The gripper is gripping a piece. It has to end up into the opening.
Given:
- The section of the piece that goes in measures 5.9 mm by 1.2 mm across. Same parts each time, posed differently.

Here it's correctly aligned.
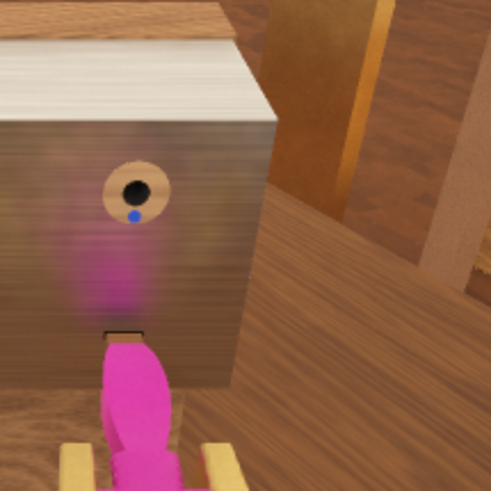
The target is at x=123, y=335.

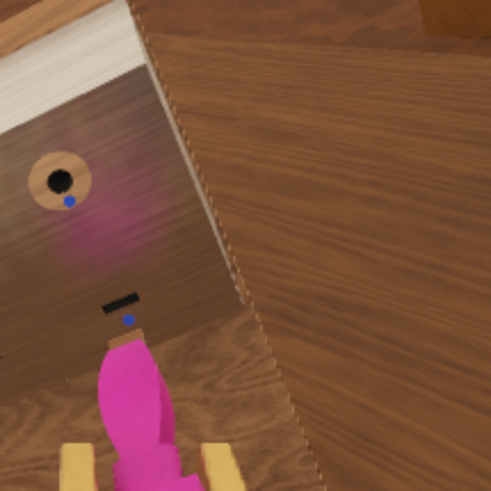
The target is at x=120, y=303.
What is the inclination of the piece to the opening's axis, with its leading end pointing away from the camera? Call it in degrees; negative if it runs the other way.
0
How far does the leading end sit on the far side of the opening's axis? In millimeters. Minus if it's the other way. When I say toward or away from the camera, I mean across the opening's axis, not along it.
0
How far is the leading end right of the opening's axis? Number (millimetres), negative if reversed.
0
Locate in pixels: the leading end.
x=125, y=336
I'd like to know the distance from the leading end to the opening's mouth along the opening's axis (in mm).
11

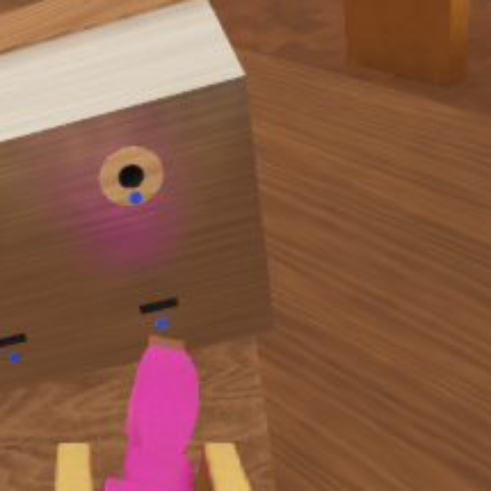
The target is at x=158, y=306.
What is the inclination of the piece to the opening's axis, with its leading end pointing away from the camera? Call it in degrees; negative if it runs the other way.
6
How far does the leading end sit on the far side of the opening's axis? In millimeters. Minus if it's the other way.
0
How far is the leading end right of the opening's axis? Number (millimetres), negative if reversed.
0
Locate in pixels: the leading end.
x=166, y=341
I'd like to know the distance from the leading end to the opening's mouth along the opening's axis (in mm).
11

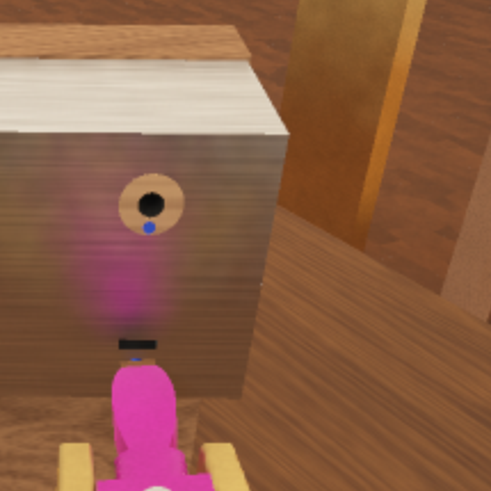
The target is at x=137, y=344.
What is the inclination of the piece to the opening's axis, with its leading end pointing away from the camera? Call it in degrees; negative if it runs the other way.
8
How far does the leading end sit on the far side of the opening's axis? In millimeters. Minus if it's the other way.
2
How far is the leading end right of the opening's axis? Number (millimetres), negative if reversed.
-1
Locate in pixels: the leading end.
x=137, y=363
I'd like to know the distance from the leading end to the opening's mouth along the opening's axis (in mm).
3

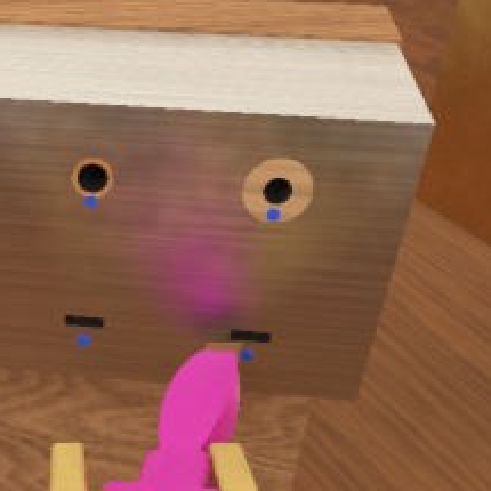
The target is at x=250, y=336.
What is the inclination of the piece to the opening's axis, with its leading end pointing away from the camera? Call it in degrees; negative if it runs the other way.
2
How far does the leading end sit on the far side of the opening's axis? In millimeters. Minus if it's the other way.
1
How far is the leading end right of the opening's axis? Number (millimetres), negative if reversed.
-4
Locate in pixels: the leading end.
x=224, y=345
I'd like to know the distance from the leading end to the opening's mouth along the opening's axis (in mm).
1

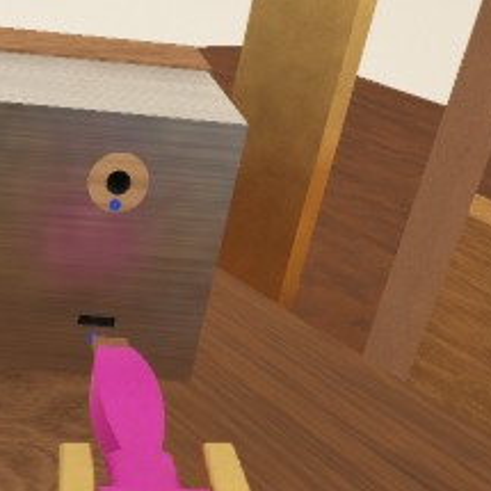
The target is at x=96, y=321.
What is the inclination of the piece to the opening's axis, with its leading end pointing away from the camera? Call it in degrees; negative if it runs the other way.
-5
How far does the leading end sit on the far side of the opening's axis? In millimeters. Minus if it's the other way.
-2
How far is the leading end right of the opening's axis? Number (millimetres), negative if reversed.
2
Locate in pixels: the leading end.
x=109, y=340
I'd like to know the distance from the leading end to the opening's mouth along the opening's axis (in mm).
13

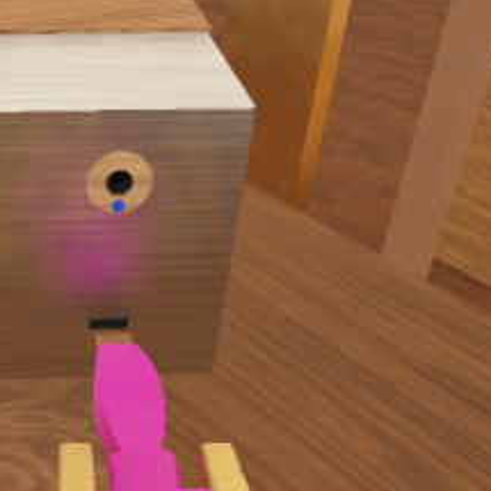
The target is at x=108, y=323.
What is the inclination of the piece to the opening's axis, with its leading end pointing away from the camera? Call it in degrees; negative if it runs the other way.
0
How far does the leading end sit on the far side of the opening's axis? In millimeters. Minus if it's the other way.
0
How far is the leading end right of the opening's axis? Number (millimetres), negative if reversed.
0
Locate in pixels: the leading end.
x=113, y=336
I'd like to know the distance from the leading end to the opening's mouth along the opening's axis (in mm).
4

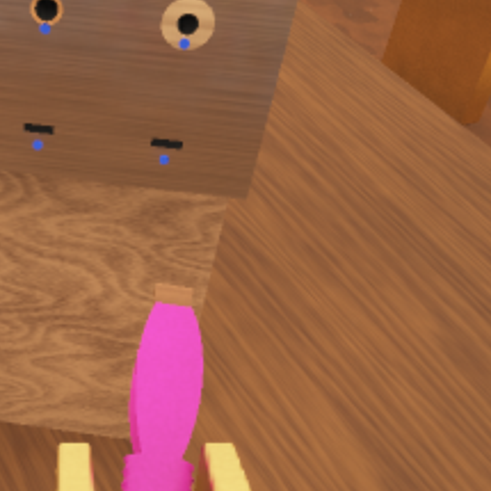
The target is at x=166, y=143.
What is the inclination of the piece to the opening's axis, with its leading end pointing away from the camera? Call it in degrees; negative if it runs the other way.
-13
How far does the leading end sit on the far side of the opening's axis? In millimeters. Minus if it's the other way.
-12
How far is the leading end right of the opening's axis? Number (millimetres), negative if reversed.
3
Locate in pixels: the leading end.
x=173, y=287
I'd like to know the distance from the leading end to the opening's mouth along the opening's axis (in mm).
65
